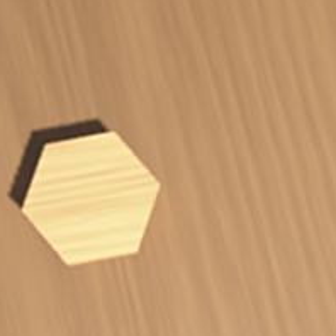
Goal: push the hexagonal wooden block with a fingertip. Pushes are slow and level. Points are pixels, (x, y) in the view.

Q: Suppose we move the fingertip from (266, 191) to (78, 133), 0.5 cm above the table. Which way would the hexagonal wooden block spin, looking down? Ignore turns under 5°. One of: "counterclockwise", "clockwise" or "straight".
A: counterclockwise

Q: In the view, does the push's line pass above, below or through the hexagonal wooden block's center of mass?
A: Above it

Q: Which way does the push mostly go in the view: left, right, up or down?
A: left
